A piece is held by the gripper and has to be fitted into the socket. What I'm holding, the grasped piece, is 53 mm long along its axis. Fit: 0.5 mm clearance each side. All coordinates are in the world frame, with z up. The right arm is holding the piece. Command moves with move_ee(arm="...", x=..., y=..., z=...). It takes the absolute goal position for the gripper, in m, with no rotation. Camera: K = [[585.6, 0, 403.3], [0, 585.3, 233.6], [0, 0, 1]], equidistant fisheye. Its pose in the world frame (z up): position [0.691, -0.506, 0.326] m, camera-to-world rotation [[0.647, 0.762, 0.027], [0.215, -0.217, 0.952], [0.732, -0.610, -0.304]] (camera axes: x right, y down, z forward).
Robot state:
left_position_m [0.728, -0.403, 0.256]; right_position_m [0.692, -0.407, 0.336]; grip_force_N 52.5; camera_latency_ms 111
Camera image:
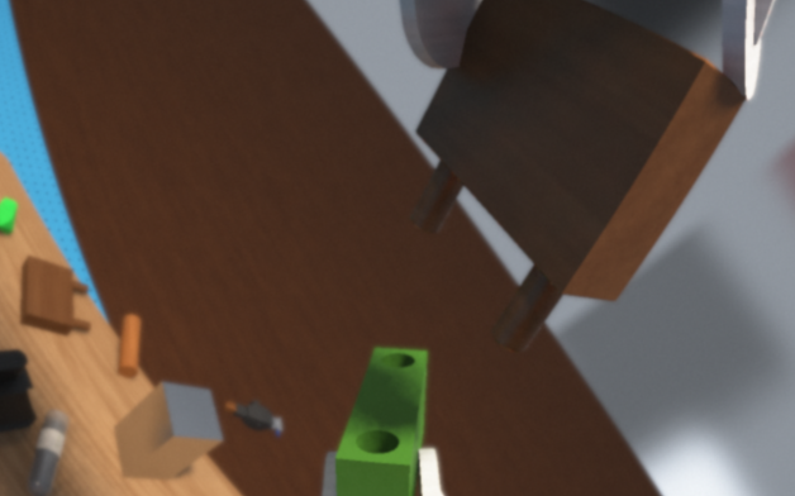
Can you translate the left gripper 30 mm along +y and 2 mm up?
move_ee(arm="left", x=0.728, y=-0.373, z=0.258)
